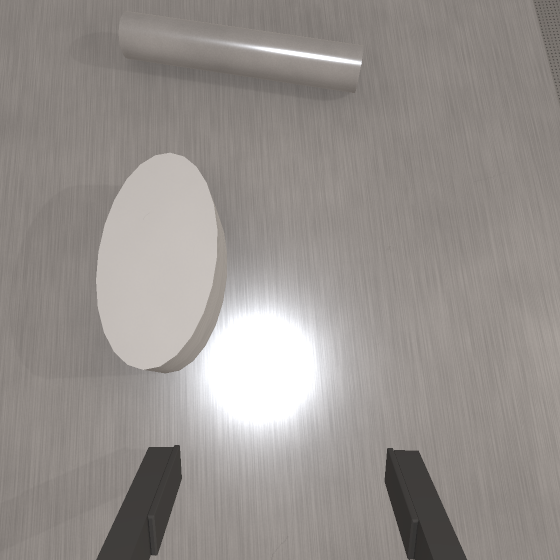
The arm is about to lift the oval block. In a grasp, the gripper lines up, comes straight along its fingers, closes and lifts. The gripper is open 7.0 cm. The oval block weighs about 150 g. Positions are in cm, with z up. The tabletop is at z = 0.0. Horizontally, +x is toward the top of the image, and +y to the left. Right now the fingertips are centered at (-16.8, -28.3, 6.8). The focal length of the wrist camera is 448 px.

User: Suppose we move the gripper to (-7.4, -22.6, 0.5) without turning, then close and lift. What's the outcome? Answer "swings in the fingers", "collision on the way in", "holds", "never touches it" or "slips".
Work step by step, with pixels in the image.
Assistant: Open fingertips: (109, 255) and (241, 256)
Their height above the table: 0.5 cm
Way in: clear.
The fingers overlap it by 4.0 cm from their tips.
Width at the pads: 5.4 cm
Once gripped, the pads press on it head-on.
Weight: about 150 g
Center of mass: (167, 265)
The pads can hold that.
Answer: holds
